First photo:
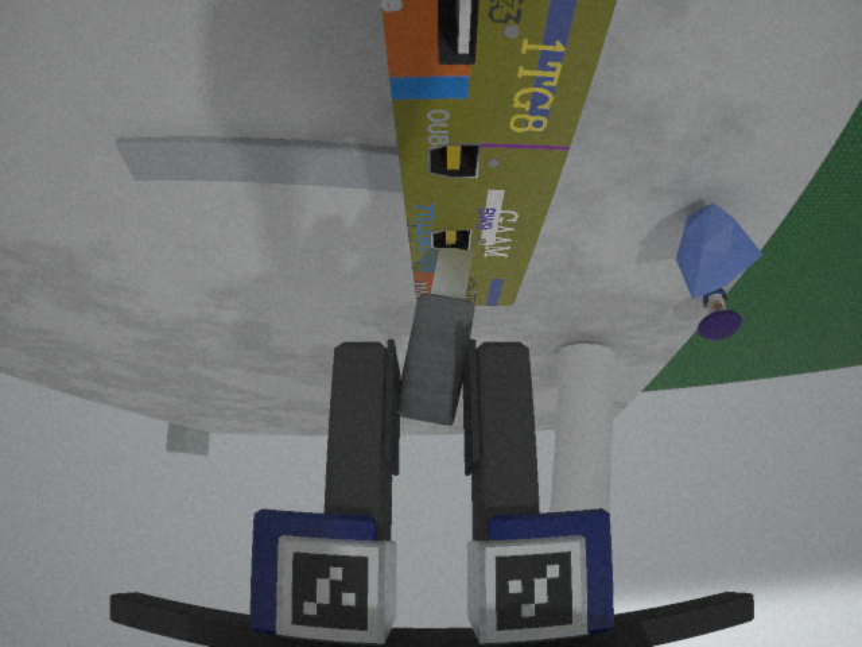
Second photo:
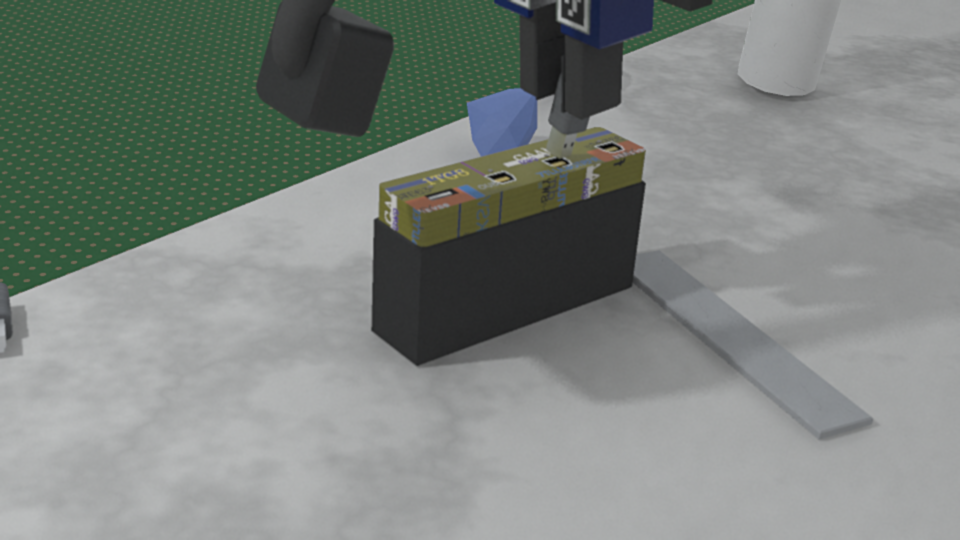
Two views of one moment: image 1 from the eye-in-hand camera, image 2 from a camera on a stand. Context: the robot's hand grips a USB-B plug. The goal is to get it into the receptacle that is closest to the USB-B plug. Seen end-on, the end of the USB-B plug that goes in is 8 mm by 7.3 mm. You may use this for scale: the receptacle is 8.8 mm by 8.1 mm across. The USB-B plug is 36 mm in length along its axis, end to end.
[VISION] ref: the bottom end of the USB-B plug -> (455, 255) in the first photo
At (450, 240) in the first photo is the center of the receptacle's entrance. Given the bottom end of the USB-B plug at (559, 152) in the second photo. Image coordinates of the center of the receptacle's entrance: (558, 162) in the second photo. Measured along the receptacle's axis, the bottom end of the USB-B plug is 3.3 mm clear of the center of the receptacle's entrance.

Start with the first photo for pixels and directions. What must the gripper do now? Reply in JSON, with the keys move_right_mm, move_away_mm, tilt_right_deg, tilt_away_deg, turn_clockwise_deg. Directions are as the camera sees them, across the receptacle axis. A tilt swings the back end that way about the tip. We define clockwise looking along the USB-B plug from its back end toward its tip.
{"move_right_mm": -1.0, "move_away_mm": -1.1, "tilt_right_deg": 11, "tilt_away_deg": -2, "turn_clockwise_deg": -1}
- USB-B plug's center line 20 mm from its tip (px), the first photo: (439, 341)
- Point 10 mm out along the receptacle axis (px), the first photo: (451, 281)
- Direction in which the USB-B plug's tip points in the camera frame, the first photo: [0.18, -0.94, 0.29]
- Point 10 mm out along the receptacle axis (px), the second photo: (560, 138)
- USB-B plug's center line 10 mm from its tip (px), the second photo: (565, 130)
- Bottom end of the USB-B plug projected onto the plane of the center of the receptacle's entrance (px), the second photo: (558, 160)
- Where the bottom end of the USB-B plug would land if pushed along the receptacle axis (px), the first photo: (455, 242)
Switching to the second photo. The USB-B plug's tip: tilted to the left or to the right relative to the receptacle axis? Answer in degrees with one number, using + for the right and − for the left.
-9
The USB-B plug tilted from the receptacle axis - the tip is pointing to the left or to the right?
Left
